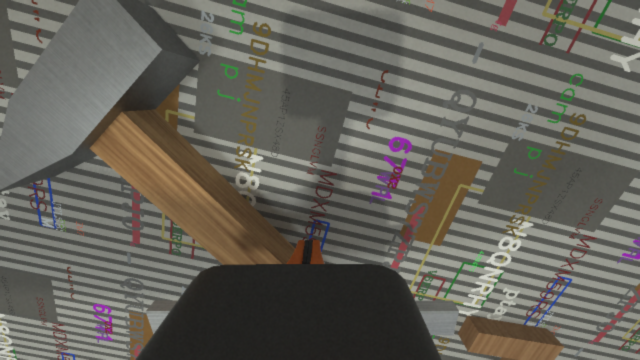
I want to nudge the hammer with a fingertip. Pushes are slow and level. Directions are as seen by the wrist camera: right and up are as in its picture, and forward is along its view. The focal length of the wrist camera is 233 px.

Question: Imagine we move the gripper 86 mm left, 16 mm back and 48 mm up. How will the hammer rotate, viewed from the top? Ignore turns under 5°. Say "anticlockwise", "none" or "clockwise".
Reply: clockwise

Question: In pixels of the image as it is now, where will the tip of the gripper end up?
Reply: [148, 162]

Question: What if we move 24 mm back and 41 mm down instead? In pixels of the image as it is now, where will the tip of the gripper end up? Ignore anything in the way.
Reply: [306, 338]

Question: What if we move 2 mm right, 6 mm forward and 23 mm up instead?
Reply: [312, 204]

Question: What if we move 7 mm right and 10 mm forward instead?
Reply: [321, 239]
